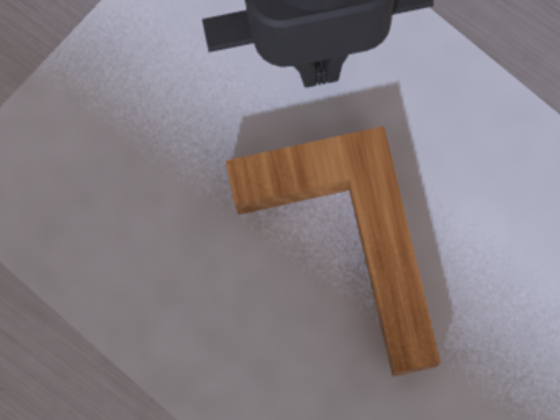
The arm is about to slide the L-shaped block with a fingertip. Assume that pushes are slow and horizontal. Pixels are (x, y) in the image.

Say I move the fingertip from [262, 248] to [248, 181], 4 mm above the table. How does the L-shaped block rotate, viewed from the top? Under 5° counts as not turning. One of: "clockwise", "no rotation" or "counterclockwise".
clockwise
